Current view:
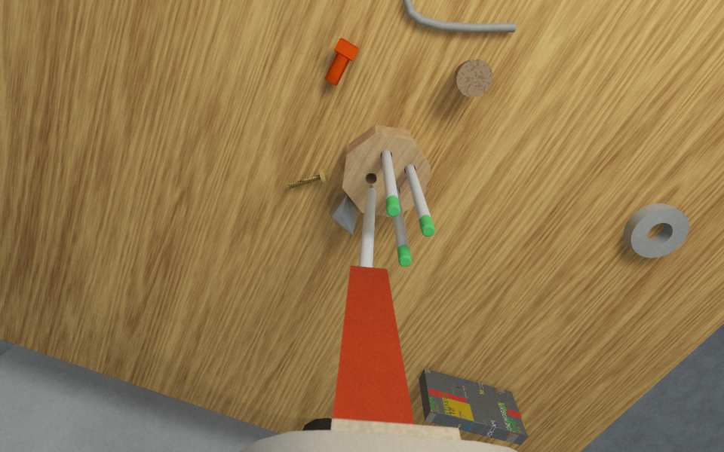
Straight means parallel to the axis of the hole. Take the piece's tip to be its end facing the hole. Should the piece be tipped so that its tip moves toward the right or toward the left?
Its tip should move toward the left.

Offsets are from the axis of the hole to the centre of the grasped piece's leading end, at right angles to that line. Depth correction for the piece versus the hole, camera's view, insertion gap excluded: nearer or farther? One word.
nearer
